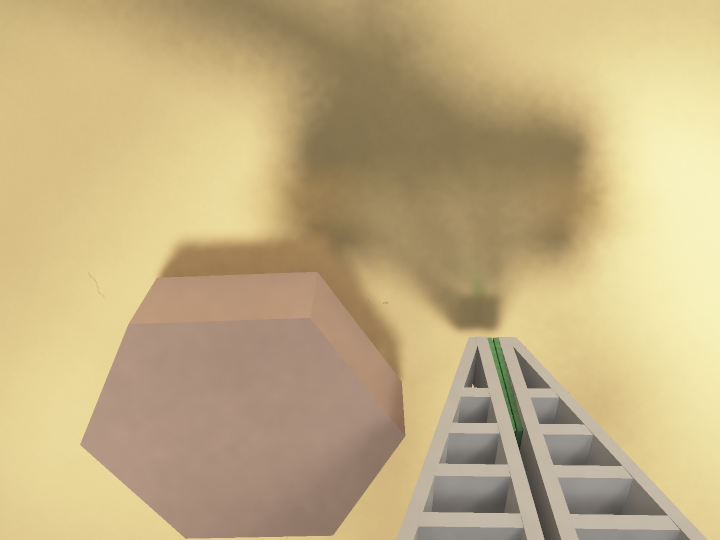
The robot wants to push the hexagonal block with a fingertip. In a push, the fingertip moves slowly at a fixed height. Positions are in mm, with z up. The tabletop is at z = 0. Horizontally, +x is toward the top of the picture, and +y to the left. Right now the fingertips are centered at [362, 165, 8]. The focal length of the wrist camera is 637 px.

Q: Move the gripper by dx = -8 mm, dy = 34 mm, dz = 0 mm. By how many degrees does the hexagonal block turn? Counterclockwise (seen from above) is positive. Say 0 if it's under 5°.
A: 0

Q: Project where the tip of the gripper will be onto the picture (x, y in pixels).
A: [333, 384]

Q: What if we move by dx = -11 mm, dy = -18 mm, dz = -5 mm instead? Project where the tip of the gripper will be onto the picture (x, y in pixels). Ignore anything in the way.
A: [558, 382]
